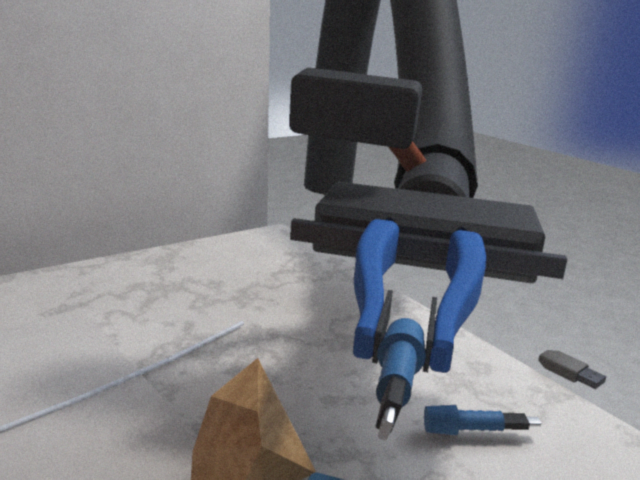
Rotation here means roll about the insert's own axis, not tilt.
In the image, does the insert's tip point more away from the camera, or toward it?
toward

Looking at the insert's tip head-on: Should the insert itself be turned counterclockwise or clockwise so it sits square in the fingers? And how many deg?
13° counterclockwise
